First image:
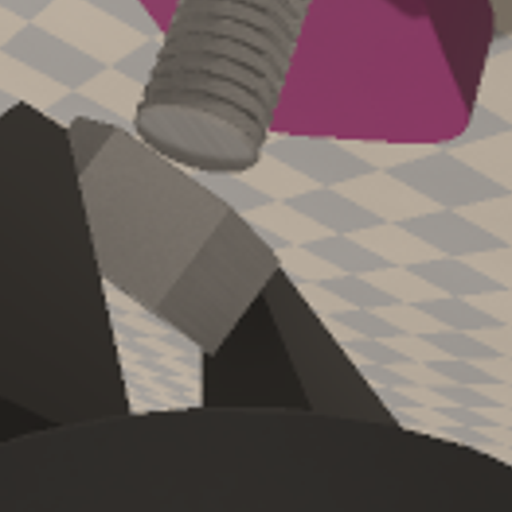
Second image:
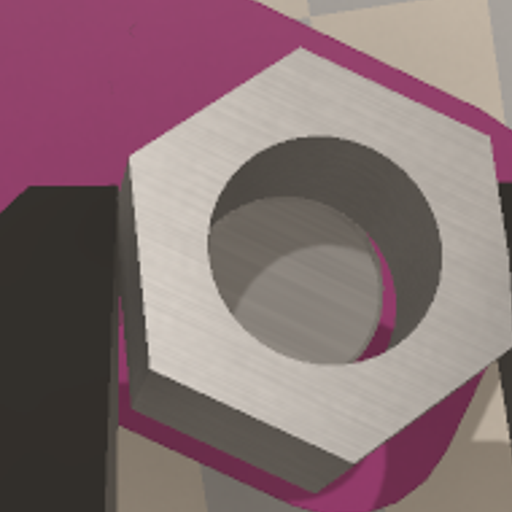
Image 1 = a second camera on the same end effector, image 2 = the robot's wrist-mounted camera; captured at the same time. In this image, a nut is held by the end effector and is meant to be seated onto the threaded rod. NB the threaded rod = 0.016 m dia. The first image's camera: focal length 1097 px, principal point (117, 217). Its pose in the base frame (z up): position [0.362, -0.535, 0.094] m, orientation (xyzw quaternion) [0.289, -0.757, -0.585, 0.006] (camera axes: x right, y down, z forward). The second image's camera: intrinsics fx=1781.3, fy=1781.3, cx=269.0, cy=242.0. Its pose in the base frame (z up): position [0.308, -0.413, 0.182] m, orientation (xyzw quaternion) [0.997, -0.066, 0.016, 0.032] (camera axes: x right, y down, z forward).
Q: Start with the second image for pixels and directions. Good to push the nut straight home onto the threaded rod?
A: Not yet. Swing the nut's rear end 8° to the left and 20° toward the bottom of the picture, pivoting on its leading end. Then push it straight on.
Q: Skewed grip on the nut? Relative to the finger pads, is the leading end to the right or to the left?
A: left
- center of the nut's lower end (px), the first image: (178, 186)
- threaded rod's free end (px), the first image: (194, 144)
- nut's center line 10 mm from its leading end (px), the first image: (126, 254)
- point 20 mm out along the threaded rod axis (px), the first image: (139, 297)
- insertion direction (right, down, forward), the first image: [0.33, -0.89, 0.31]
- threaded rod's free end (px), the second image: (286, 293)
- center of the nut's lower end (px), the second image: (290, 299)
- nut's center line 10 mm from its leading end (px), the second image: (316, 263)
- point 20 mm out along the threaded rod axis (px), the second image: (300, 321)
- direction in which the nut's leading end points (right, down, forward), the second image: [-0.17, 0.28, 0.94]
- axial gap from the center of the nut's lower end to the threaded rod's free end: 0.57 cm
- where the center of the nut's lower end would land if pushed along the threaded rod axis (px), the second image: (287, 292)
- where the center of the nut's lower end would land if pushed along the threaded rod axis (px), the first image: (193, 144)
